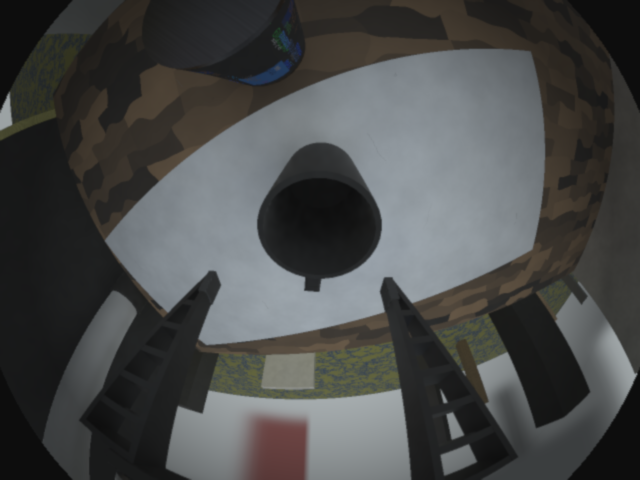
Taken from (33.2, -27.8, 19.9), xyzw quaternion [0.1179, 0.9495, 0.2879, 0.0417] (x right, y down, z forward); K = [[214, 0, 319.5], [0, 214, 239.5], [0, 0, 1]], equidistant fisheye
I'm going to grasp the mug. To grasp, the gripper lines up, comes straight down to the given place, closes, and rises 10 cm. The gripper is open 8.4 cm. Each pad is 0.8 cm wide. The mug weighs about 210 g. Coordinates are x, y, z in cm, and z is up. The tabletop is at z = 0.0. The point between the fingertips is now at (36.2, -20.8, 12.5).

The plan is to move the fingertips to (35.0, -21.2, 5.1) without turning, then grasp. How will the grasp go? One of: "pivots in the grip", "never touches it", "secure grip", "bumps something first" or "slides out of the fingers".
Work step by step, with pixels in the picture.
Open fingertips: (265, 205) and (374, 207)
Their height above the table: 5.1 cm
Way in: clear.
The fingers overlap it by 5.0 cm from their tips.
Width at the pads: 6.7 cm
Once gripped, the pads press on it head-on.
Weight: about 210 g
Center of mass: (319, 202), 0.1 cm horizontally from the middle of where it's gripped
The pads can hold that.
Answer: secure grip

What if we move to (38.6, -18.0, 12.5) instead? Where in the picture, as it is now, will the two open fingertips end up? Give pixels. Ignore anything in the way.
(213, 312) and (344, 322)

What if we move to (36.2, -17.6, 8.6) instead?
(259, 272) and (373, 275)

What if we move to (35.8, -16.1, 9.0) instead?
(271, 289) and (381, 291)

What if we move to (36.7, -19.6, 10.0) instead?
(235, 265) and (366, 269)

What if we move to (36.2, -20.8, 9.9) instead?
(234, 249) and (372, 253)

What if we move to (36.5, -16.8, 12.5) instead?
(248, 322) and (380, 326)

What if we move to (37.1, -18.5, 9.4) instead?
(241, 272) and (361, 276)
